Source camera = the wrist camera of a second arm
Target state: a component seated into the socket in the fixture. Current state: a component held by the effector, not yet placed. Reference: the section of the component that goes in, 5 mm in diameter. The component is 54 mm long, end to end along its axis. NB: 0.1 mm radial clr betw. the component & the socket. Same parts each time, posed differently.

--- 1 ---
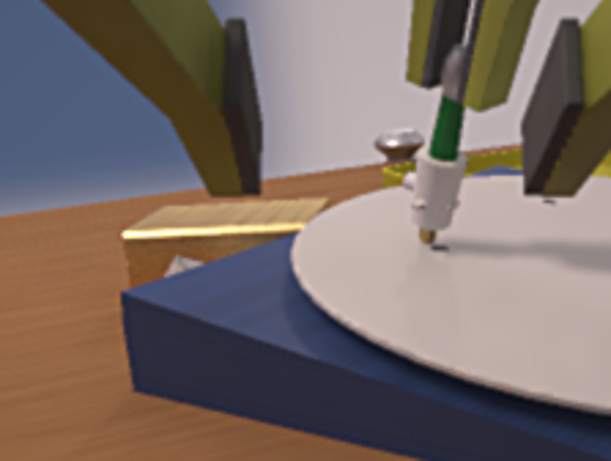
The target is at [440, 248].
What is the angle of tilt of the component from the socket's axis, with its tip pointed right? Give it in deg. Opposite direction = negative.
-6
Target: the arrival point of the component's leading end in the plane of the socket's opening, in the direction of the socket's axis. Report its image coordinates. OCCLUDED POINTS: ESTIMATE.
[426, 243]
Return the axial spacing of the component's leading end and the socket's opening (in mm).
0.5

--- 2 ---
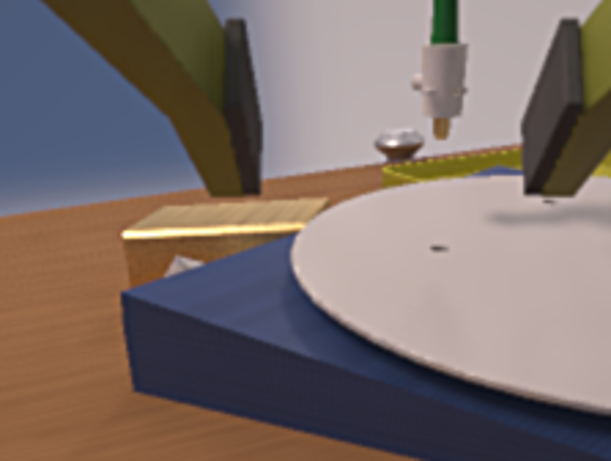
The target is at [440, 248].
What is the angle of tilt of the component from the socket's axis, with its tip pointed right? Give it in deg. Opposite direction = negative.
2
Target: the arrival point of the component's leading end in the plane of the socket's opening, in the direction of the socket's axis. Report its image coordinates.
[434, 220]
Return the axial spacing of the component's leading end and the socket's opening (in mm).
24.0

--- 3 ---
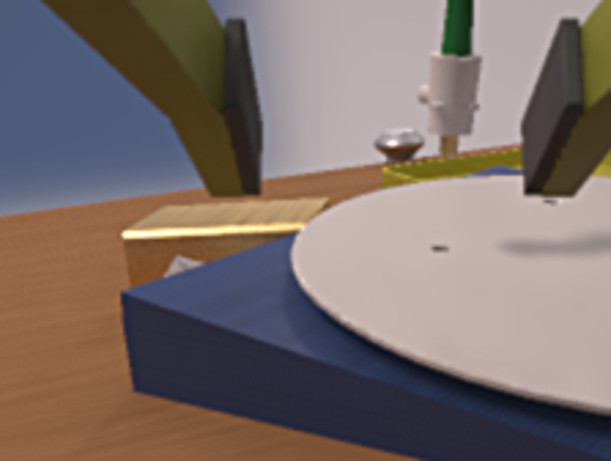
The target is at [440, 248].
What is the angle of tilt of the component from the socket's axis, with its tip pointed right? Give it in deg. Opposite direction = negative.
0
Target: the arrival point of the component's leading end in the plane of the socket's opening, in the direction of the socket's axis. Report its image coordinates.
[440, 248]
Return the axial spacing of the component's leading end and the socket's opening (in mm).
24.5

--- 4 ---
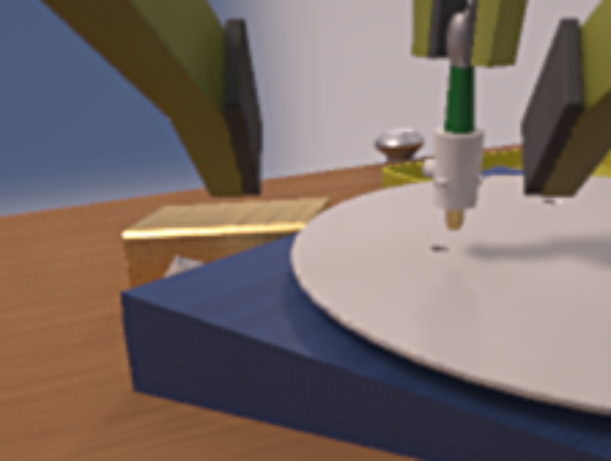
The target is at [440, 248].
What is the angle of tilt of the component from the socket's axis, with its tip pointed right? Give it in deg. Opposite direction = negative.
2
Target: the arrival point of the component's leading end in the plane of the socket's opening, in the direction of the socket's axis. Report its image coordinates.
[452, 252]
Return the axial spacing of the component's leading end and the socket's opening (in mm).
6.5

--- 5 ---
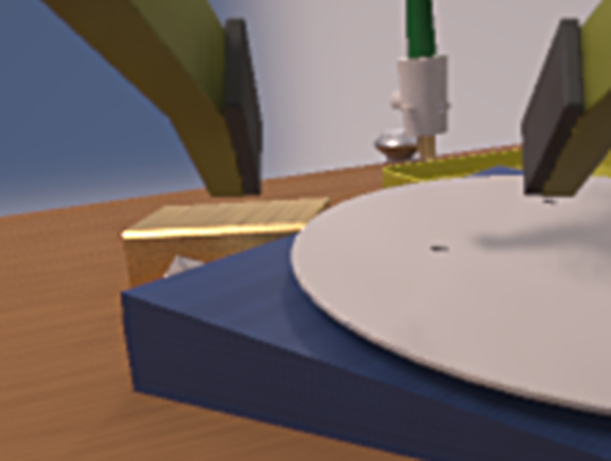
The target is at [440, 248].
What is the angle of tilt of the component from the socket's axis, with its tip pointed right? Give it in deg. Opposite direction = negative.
7
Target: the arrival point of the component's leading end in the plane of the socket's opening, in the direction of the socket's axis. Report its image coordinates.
[421, 244]
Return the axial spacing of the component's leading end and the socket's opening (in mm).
23.3

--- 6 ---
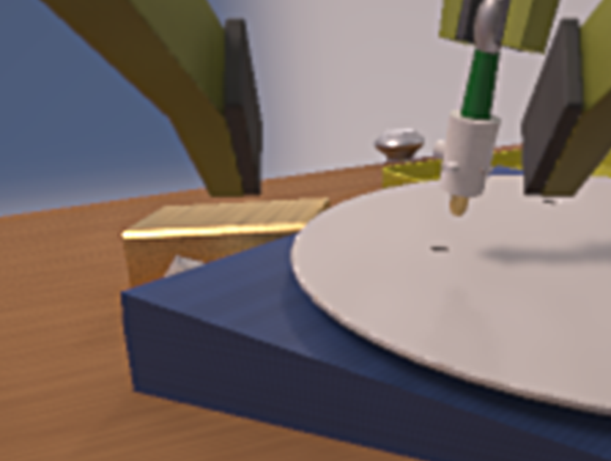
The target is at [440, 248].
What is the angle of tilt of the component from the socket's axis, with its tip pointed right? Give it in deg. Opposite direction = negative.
-5
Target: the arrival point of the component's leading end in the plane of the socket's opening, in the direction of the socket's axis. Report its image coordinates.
[453, 254]
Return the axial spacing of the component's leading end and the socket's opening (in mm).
11.0

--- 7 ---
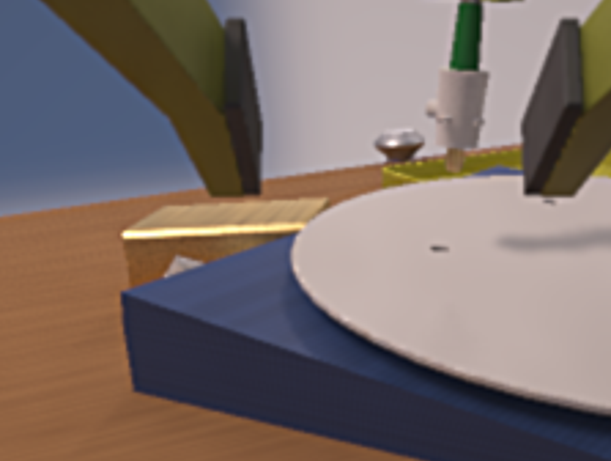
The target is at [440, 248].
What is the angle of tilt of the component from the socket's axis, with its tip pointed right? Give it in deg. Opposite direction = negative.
-1
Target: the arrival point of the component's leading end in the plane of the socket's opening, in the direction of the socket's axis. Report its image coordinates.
[447, 244]
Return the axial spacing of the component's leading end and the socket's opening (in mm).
20.4

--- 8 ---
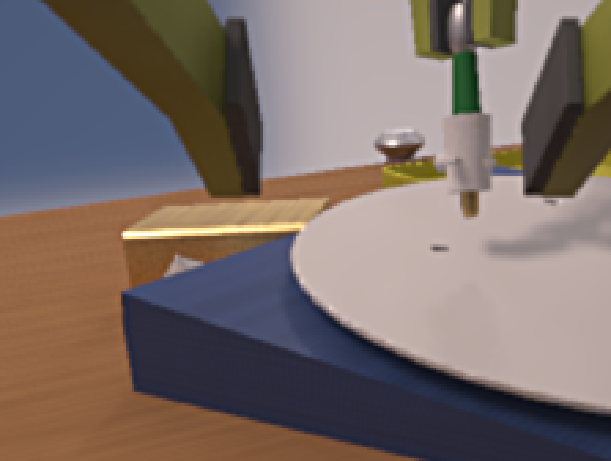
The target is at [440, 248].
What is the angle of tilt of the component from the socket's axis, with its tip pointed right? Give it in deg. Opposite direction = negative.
7
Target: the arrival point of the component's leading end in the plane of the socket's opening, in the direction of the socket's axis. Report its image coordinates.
[467, 254]
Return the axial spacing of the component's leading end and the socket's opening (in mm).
10.2
